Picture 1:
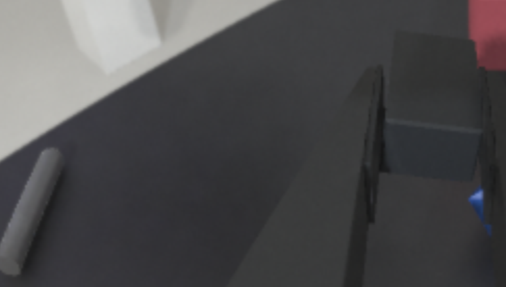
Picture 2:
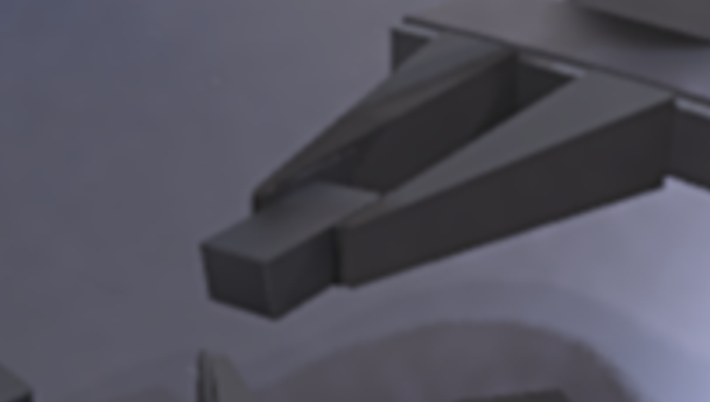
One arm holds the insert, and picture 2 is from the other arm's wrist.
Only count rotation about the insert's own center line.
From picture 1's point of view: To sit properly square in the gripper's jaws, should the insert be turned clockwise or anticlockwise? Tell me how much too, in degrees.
7.4° anticlockwise

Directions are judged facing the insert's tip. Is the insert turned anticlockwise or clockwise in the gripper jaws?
Anticlockwise

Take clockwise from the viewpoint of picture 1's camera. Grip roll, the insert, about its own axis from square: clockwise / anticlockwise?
Clockwise

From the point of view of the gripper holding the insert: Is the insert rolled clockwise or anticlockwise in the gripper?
Clockwise
